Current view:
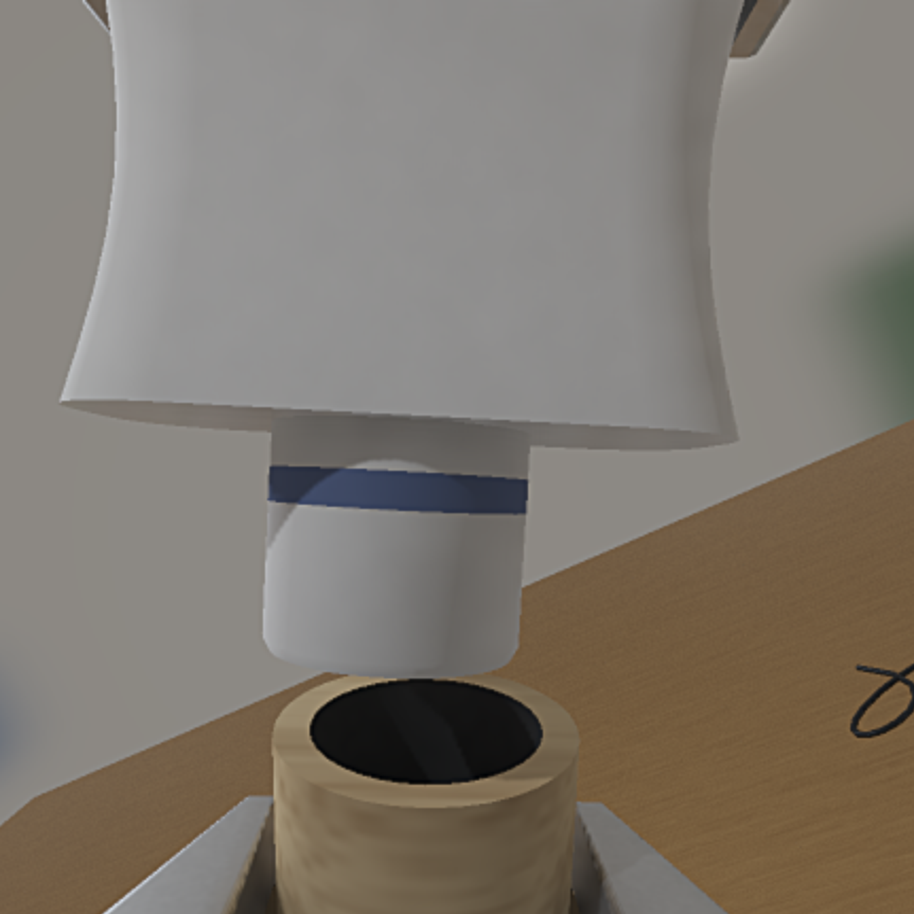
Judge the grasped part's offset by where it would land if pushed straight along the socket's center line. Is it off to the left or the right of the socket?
left

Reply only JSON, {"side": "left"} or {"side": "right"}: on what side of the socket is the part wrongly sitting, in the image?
{"side": "left"}

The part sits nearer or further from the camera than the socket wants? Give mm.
Nearer, 4.9 mm.

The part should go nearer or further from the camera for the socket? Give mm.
Further, 4.9 mm.

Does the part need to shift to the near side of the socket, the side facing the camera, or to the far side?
far

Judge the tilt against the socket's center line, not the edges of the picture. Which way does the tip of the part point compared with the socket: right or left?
Left

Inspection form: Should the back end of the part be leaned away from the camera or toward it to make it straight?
The back end should be leaned 8° toward the camera.

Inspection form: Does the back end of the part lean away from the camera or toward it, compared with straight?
The back end leans 8° away from the camera.
